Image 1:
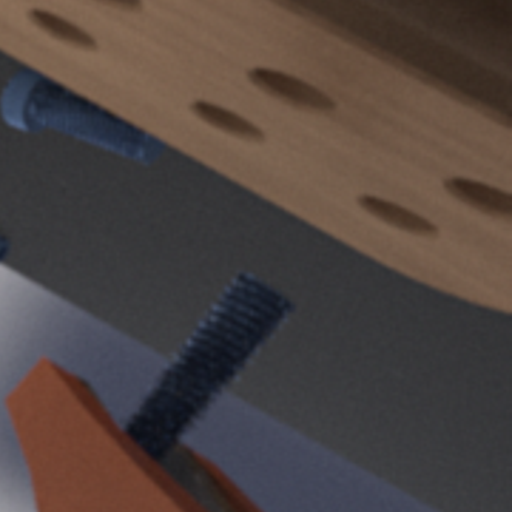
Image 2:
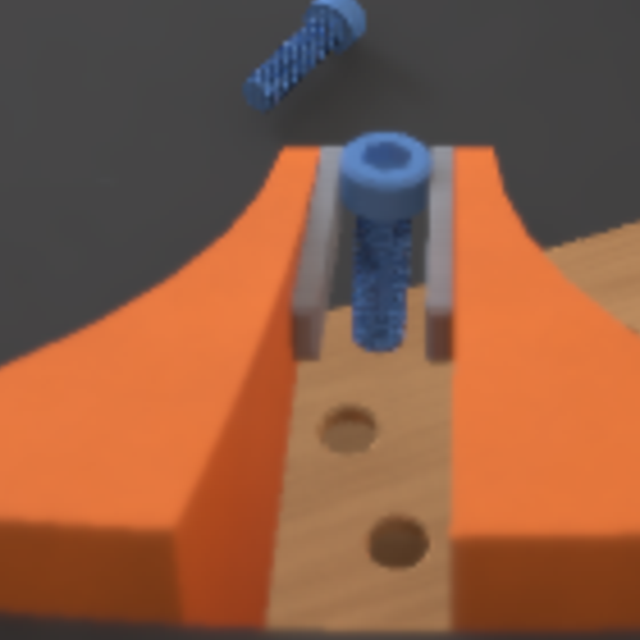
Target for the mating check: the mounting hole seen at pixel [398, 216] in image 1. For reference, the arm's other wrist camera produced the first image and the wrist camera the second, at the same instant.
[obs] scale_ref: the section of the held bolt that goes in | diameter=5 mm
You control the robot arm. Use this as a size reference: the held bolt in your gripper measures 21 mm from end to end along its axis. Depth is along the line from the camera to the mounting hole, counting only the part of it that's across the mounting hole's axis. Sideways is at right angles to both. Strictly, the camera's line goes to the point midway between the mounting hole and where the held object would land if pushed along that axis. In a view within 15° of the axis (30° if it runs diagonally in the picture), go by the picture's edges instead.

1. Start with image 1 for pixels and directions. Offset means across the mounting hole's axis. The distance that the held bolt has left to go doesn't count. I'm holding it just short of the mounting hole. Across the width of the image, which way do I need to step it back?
To the right.
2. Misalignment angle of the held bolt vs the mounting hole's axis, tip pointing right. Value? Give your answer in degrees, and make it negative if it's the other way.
+6
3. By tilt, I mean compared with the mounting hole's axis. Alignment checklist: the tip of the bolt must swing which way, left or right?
left
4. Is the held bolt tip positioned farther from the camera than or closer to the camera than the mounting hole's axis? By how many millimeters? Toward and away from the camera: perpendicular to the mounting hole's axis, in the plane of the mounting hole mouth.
farther, 2 mm
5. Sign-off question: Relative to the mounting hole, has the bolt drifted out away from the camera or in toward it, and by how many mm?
Out away from the camera, 2 mm
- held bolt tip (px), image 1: x=268, y=288
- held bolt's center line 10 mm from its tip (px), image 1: x=183, y=392
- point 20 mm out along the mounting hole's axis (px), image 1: x=247, y=449
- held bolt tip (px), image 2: x=378, y=336
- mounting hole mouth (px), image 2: x=348, y=429
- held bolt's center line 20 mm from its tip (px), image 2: x=386, y=161
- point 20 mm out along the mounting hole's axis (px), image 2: x=338, y=282
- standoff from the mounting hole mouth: 9 mm
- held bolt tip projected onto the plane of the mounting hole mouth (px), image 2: x=381, y=395
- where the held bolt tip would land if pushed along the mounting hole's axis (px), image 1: x=330, y=191
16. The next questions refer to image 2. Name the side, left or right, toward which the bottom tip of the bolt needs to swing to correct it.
right
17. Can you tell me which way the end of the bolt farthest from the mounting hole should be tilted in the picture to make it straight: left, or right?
Left
